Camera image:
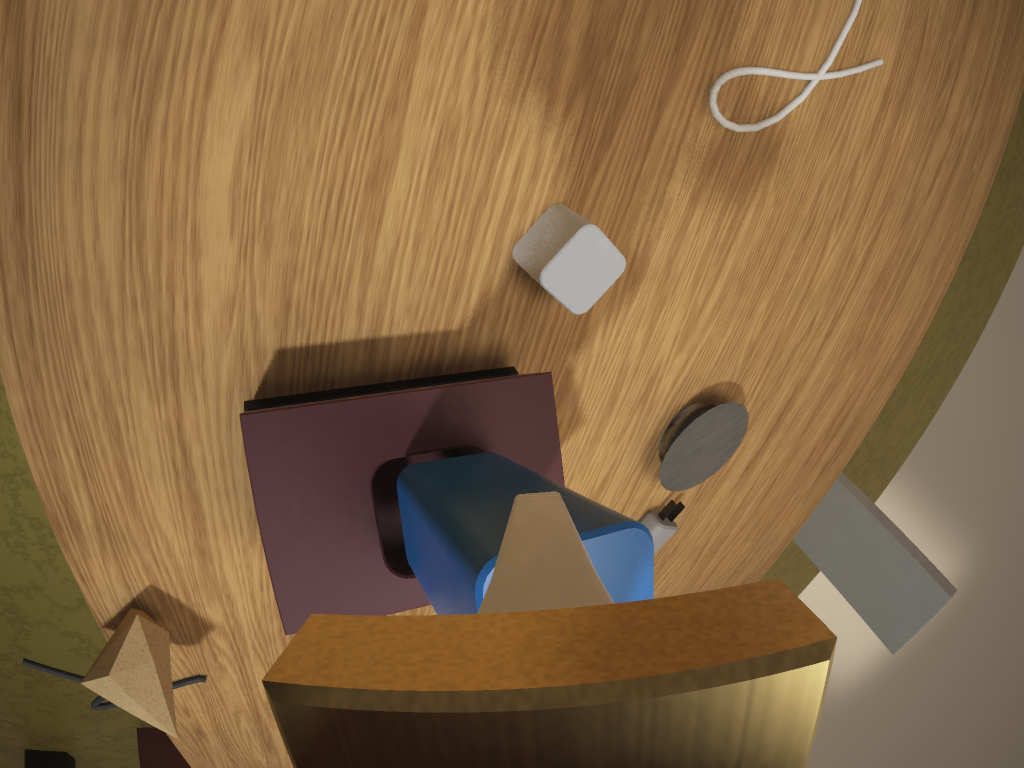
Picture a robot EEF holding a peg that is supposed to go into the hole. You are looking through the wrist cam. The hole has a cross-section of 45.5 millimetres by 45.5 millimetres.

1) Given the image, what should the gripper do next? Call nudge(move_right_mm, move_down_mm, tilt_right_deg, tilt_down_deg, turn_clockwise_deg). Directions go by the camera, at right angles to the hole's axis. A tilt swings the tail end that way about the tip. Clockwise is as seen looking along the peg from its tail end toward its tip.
nudge(-5.1, 1.1, 2, -4, -1)
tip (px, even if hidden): (456, 512)
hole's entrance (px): (437, 512)
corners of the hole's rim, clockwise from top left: (369, 463), (485, 443), (501, 554), (389, 581)
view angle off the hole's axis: 20°
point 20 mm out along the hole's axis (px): (454, 523)
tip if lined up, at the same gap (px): (443, 516)
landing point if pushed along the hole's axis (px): (450, 508)
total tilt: 5°
